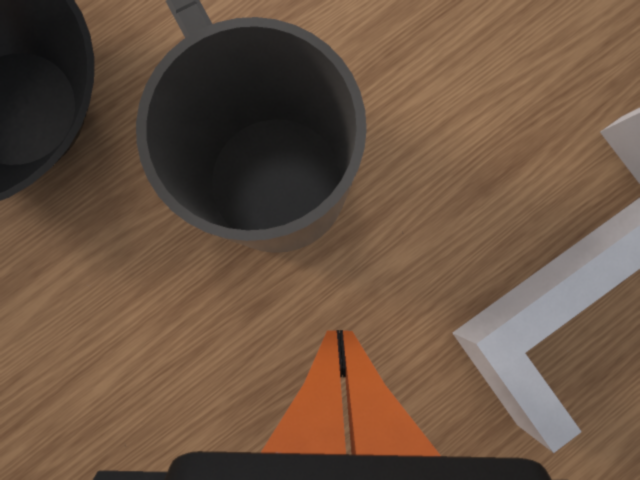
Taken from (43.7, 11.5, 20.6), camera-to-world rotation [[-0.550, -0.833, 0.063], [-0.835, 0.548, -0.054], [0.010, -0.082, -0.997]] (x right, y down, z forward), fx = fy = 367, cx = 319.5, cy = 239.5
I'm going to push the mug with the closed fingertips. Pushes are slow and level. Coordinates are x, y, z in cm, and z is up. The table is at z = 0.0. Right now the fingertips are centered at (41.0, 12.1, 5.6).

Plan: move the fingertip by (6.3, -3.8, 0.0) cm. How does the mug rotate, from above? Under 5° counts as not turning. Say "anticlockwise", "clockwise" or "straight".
anticlockwise

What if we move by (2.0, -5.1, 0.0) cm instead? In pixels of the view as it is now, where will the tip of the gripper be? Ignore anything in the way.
(415, 223)

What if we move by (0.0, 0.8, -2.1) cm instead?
(321, 336)

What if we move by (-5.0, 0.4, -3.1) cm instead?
(386, 416)

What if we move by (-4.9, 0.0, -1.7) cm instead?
(398, 421)

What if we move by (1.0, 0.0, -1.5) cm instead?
(325, 309)

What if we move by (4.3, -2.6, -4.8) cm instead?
(330, 225)

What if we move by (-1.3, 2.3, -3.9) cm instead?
(310, 367)
